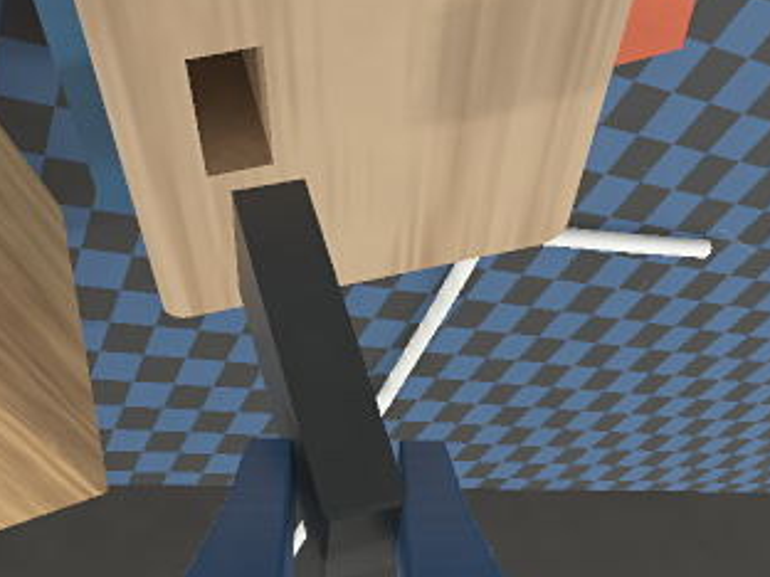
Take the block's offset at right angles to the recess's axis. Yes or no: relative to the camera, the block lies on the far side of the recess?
Yes
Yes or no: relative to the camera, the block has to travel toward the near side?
Yes
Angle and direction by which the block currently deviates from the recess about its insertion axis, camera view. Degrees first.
3.3° clockwise
